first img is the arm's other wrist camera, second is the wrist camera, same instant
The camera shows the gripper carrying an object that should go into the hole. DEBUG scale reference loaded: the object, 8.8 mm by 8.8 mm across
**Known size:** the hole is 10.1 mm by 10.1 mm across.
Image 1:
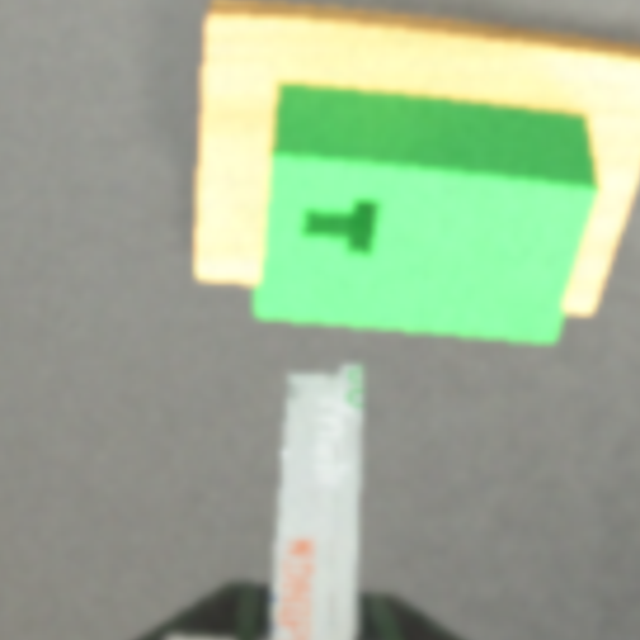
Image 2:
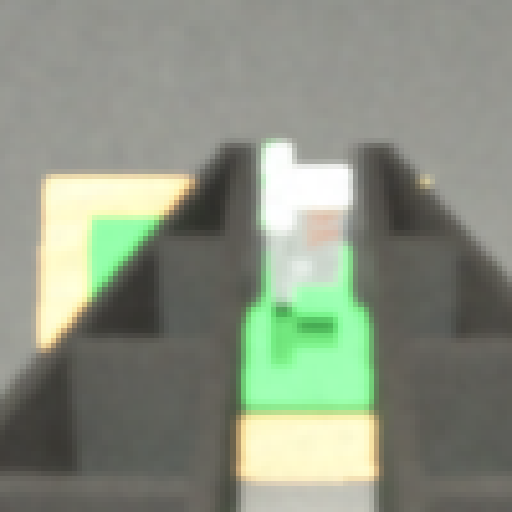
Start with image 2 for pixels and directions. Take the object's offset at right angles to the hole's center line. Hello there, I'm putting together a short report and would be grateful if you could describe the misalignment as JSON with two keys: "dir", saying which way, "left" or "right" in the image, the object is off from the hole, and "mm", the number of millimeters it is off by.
{"dir": "right", "mm": 1.0}
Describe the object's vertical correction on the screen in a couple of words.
Move it down
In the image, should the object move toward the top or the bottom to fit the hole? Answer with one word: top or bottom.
bottom
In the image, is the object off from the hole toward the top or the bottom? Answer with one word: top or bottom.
top
